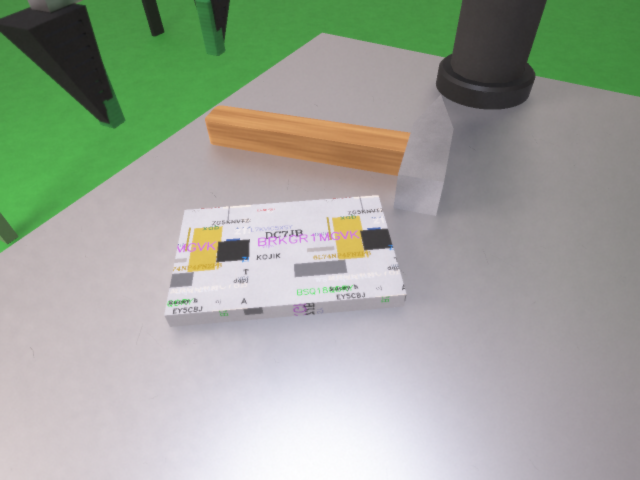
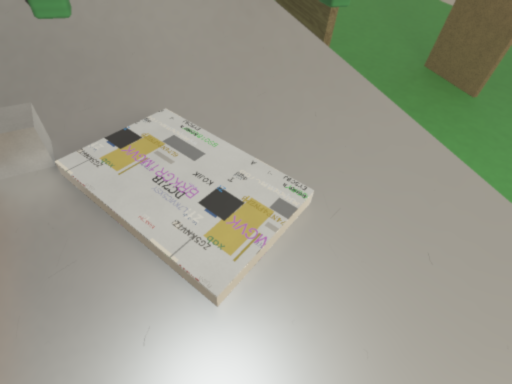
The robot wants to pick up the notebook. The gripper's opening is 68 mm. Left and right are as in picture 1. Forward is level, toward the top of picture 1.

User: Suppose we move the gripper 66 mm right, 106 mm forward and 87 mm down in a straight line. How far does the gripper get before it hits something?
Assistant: All the way
